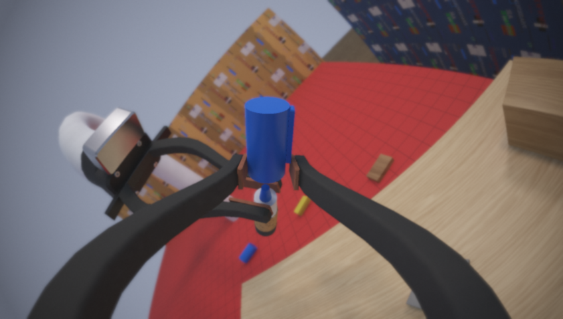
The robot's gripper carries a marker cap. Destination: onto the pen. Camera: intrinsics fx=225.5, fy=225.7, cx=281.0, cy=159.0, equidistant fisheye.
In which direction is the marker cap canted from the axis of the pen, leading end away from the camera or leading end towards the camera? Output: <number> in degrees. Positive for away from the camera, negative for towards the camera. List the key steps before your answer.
Leading end at [266, 171]
30 mm back along its center line: [267, 119]
If it were straight, that would be at [267, 130]
The difference has a component of 13.2 px away from the camera
At about 1.57 px/mm, that's 13.2 / 1.57 = 8.4 mm
Its rear end leans asin(8.4 / 30) = 16° that way, so its leading end points towards the camera
=> -16
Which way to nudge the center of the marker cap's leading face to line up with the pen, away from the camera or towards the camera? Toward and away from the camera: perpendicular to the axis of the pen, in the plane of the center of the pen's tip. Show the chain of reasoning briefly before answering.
Leading end at [266, 171], pen at [265, 187]
Gap along the axis ≈ 10.3 mm
Pushed straight on, it lands at [266, 181]
Its miss has a component of 5.9 px away from the camera
Scale that way ≈ 1.52 px/mm
Offset = 5.9 / 1.52 = 3.9 mm
=> towards
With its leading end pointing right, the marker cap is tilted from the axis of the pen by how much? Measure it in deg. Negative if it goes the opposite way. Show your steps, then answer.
Leading end at [266, 171]
30 mm back along its center line: [267, 119]
If it were straight, that would be at [267, 130]
The difference has a component of 0.1 px left
At about 2.28 px/mm, that's 0.1 / 2.28 = 0.0 mm
Its rear end leans asin(0.0 / 30) = 0° that way
=> 0
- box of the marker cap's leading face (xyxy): [247, 160, 285, 183]
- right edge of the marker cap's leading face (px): [285, 171]
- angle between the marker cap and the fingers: 69°
